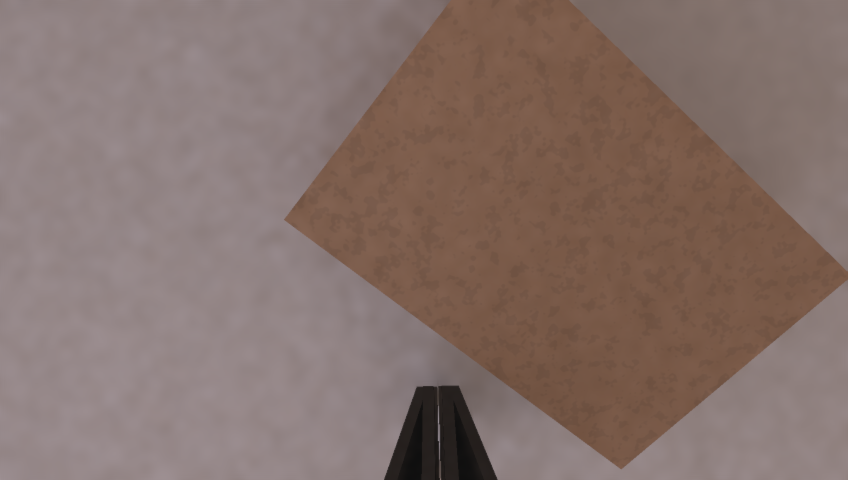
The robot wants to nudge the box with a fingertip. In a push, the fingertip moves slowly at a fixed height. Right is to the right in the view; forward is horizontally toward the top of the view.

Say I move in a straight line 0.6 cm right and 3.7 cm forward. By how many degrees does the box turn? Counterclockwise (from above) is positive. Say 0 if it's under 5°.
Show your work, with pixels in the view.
The push goes from (438, 418) to (470, 250).
In the view, it goes mostly up.
The center of mass is at (555, 228). Projected to the push's height, it's at (549, 221).
The push's line passes left of the center of mass.
Pushing up, left of the center of mass, turns it clockwise.
Answer: -18

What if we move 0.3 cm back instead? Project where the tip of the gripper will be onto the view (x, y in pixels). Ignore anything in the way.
(438, 428)

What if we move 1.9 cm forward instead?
(439, 335)
